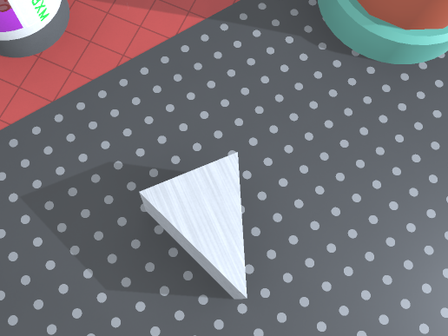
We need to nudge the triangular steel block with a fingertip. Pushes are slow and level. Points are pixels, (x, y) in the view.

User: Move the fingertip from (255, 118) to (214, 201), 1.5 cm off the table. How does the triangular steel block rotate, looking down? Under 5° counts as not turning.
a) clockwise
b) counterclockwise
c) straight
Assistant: c
